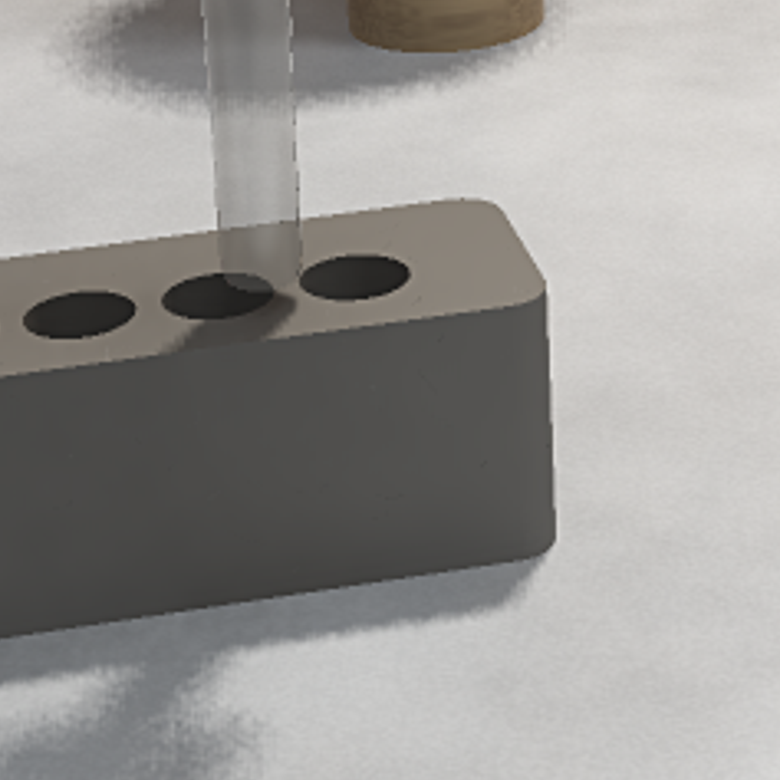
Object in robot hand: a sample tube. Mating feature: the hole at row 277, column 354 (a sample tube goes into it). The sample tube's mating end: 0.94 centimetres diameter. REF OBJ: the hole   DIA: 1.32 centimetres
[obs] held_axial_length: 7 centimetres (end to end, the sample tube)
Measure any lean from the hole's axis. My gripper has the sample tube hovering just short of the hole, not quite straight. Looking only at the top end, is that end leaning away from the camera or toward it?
Toward the camera.
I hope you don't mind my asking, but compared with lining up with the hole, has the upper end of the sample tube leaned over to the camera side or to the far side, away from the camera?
Camera side
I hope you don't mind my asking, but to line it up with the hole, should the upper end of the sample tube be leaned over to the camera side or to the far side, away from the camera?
Far side
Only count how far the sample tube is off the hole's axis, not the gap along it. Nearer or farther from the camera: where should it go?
farther
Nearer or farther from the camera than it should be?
nearer
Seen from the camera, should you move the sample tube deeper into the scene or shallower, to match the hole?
Deeper
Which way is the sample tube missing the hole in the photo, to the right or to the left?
It's missing it to the left.
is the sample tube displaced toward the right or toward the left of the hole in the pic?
toward the left
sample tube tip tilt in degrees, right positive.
-2.1
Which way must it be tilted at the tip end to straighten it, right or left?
right
